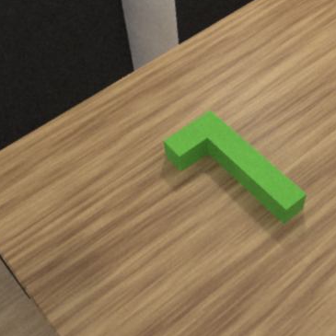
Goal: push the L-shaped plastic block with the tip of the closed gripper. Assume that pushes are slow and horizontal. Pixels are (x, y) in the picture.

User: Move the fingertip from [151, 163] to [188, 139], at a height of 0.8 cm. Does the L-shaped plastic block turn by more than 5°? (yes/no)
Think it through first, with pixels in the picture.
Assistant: In the picture, it goes mostly right.
The center of mass is at [232, 160].
The push's line passes above the center of mass.
Pushing right, above the center of mass, turns it clockwise.
Answer: yes
